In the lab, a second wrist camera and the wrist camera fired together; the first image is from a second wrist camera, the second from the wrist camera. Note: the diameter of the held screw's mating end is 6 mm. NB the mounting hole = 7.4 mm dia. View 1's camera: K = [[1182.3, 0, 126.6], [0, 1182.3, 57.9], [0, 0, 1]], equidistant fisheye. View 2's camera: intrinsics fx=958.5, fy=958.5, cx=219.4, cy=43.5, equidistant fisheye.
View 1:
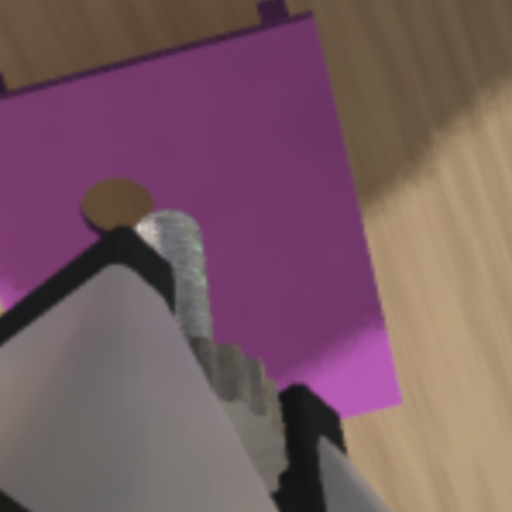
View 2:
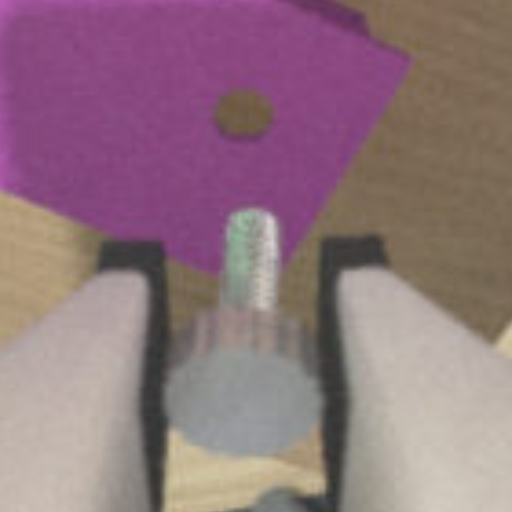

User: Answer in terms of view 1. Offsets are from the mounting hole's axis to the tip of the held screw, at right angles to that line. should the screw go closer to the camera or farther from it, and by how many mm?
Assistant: farther from the camera, 5.5 mm
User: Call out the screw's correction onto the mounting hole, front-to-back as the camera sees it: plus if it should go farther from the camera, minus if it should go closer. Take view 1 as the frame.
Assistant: +5.5 mm
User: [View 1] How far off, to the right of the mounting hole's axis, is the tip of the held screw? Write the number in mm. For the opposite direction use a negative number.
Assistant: 4.6
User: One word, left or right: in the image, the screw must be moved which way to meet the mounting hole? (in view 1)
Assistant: left
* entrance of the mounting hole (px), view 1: (117, 209)
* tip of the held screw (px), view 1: (167, 235)
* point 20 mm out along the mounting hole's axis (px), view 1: (114, 333)
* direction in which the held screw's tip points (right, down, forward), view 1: [-0.01, -0.45, 0.89]
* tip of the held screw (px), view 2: (253, 228)
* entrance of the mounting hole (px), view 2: (244, 116)
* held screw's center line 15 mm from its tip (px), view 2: (247, 315)
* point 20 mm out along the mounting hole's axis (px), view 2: (244, 211)
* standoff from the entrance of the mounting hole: 13.1 mm
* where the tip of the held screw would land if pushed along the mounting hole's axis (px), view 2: (252, 167)
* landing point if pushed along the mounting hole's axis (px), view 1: (164, 161)
